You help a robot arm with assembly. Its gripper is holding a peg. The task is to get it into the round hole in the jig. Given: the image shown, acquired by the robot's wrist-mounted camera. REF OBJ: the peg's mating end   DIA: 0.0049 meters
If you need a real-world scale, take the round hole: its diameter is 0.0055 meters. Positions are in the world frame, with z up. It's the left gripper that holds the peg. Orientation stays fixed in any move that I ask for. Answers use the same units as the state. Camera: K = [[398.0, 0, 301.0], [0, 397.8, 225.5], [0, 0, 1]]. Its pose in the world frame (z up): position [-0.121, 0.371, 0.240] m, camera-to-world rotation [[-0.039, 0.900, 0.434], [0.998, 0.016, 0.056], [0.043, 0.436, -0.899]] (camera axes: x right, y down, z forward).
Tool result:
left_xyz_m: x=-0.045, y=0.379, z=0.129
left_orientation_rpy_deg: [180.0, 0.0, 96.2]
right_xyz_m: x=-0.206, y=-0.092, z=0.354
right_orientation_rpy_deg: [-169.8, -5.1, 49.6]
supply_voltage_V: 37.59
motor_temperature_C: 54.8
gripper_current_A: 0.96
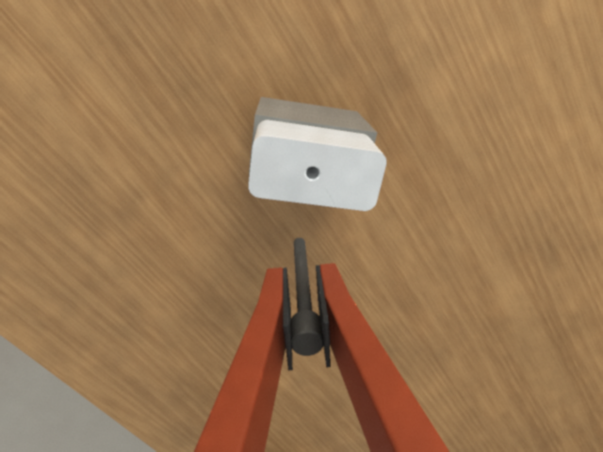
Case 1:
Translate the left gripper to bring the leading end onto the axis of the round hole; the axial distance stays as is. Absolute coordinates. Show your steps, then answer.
Now at x=-0.045, y=0.379, z=0.129
Move by x=-0.028, y=0.005, z=0.000
x: -0.045 - 0.028 = -0.073
y: 0.379 + 0.005 = 0.384
z: 0.129 + 0.000 = 0.129
=> x=-0.073, y=0.384, z=0.129
